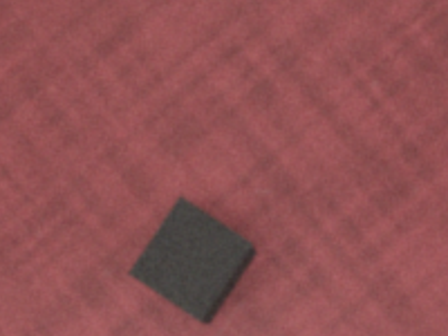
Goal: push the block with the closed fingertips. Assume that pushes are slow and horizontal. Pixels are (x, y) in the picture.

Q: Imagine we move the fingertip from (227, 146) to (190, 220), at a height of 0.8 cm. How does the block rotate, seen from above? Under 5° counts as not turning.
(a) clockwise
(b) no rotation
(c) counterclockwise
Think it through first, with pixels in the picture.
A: In the picture, it goes mostly down.
The center of mass is at (195, 263).
The push's line passes left of the center of mass.
Pushing down, left of the center of mass, turns it counterclockwise.
Answer: c
